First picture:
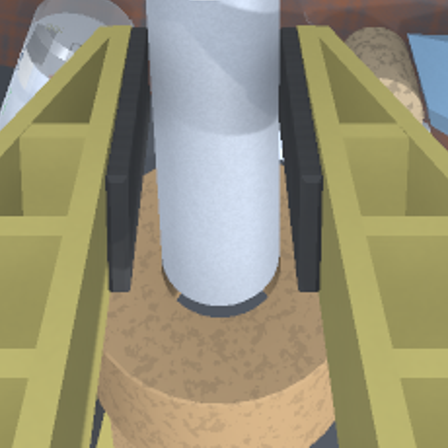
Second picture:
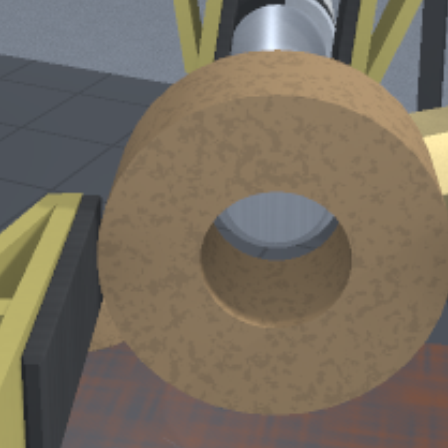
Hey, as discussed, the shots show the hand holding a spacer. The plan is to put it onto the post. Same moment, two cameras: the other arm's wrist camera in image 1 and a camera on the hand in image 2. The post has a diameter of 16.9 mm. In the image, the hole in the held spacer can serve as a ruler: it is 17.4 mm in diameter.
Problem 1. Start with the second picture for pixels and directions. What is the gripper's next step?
It's lined up and straight, so push it straight on.
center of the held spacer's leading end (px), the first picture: [221, 261]
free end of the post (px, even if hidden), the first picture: [220, 260]
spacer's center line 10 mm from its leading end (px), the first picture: [222, 309]
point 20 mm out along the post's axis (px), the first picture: [223, 354]
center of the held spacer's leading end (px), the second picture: [276, 199]
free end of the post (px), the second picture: [276, 196]
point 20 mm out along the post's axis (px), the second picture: [275, 288]
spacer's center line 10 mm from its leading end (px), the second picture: [276, 242]
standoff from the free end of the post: 0.4 mm
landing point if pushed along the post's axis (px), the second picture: [276, 197]
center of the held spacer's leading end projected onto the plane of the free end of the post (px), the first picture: [221, 259]
